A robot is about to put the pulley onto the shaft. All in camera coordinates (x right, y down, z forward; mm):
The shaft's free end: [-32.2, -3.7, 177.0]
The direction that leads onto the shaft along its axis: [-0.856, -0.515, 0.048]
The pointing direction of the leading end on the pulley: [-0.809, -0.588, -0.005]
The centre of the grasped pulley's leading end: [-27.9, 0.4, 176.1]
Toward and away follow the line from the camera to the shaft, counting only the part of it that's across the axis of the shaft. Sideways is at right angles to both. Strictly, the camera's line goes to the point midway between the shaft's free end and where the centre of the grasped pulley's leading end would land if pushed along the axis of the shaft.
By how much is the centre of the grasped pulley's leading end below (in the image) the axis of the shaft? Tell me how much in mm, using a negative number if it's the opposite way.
1.4

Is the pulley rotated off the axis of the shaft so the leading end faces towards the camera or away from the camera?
towards

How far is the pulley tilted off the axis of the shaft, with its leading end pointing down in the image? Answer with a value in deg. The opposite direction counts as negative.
-4.7

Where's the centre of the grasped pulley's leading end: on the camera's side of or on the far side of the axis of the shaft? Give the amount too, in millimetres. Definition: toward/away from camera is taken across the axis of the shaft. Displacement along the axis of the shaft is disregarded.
0.6 mm to the camera's side
